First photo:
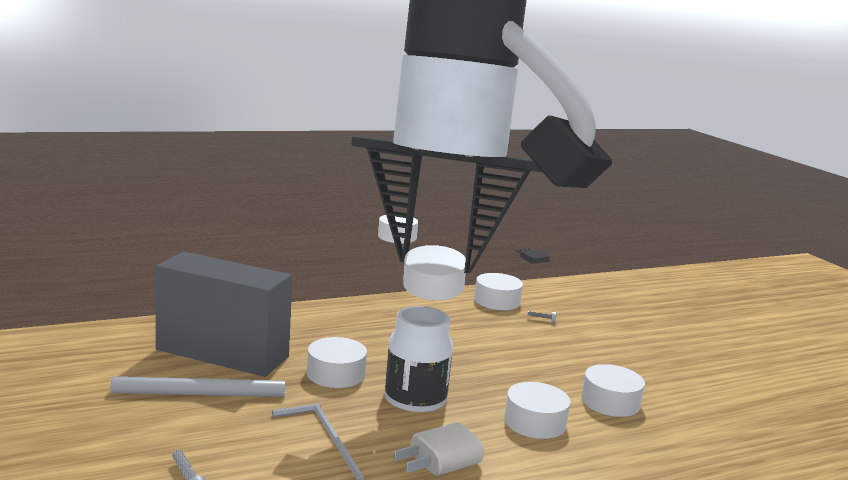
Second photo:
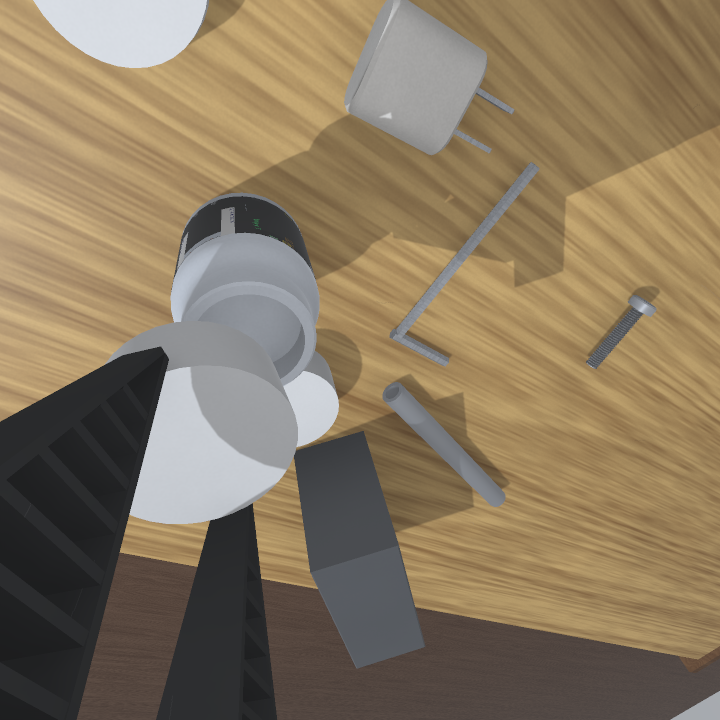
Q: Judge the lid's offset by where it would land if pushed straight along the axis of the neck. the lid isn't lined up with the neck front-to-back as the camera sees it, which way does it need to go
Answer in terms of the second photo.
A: forward, toward the camera
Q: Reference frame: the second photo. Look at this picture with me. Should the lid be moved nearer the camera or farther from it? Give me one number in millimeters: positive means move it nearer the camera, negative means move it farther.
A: +4 mm
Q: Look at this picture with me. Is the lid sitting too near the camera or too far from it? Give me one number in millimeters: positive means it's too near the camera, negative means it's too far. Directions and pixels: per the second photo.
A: -4 mm
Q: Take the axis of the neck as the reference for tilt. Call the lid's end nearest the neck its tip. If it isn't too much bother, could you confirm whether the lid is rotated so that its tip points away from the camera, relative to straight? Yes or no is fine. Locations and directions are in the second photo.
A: Yes
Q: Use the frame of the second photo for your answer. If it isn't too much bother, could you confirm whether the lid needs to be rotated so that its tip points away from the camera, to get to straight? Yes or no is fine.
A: No
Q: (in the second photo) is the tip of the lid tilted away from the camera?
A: yes
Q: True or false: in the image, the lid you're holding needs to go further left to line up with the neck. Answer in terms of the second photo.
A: False
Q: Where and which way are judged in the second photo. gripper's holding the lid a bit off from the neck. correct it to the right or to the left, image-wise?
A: to the right
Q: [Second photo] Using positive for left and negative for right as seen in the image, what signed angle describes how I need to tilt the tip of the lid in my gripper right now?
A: -8°
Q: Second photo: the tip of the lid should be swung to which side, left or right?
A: right
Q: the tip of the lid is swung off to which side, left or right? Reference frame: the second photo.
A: left
